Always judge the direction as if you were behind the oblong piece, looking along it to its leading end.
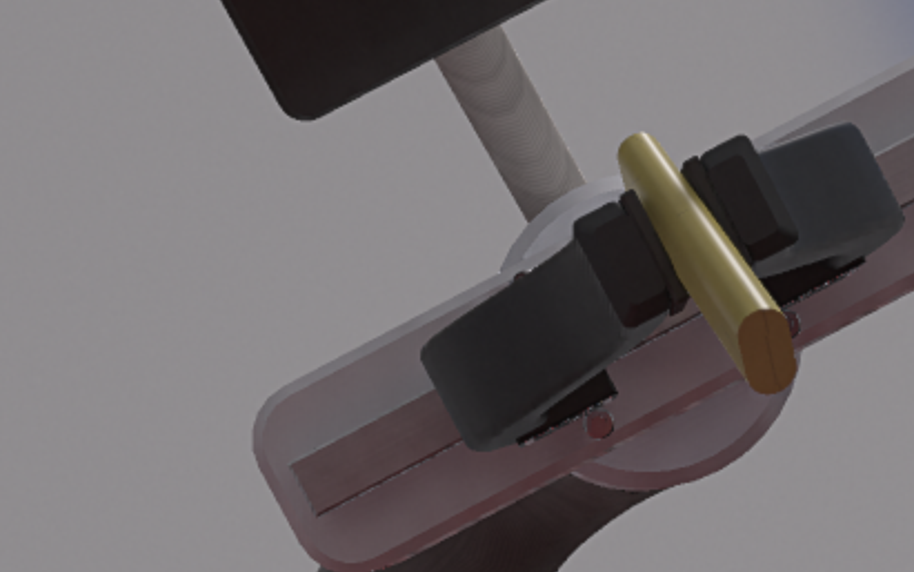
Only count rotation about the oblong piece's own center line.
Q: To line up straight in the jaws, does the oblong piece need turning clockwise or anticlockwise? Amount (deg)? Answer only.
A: Clockwise, 10°
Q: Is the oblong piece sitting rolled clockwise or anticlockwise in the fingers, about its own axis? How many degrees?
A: Anticlockwise, 10°
